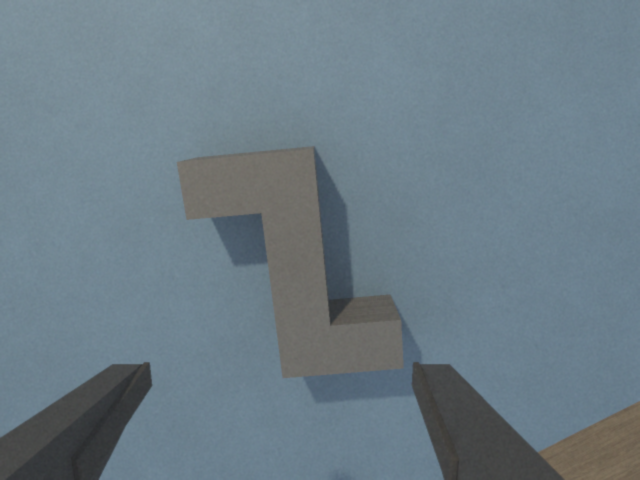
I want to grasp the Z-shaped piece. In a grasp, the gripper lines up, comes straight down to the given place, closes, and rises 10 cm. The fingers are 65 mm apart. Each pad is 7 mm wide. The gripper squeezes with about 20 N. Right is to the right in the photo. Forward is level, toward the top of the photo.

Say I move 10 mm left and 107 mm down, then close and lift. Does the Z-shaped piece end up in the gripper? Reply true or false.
true

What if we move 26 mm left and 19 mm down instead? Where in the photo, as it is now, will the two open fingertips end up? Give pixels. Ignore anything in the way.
(85, 338) and (308, 338)

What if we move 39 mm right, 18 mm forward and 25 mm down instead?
(310, 274) and (530, 274)
